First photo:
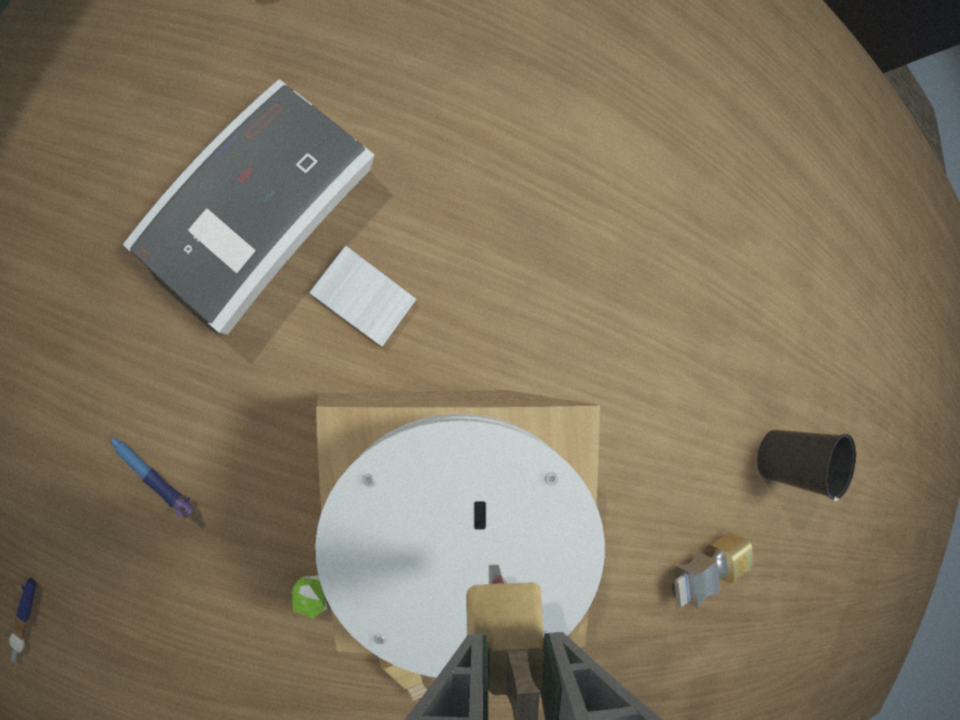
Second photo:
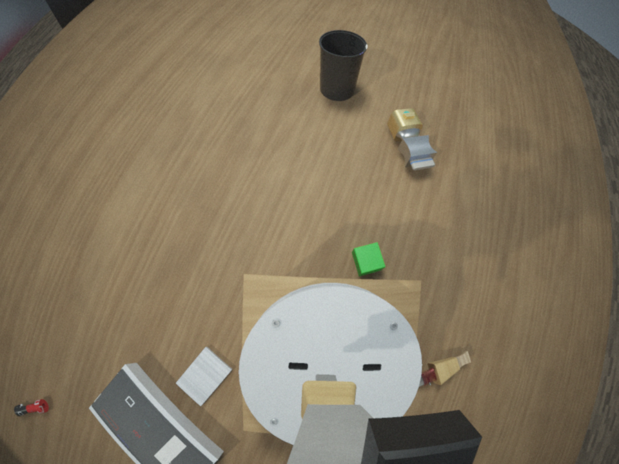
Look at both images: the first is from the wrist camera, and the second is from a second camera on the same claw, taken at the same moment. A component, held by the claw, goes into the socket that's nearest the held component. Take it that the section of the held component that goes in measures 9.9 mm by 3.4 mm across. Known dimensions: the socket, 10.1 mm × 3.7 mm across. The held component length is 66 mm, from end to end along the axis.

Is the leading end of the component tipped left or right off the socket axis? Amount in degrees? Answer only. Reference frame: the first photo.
left, 0.6°

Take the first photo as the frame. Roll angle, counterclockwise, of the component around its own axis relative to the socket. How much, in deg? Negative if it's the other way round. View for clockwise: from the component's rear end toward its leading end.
0.0

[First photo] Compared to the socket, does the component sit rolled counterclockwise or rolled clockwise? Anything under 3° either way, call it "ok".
ok

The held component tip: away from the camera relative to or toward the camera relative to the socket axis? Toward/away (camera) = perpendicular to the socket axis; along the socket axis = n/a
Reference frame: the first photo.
away

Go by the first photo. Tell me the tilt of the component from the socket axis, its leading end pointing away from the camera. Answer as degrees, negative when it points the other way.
+0.8
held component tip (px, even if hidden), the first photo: [493, 577]
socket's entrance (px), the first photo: [479, 515]
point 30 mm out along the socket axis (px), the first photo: [486, 548]
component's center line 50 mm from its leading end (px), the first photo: [515, 670]
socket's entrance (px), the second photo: [298, 366]
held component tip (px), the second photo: [325, 377]
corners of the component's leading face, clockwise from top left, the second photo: [316, 374], [335, 374], [335, 380], [315, 380]
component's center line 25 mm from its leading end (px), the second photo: [328, 400]
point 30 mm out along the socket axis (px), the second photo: [296, 389]
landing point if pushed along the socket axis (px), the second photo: [323, 362]
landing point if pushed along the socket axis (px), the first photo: [488, 551]
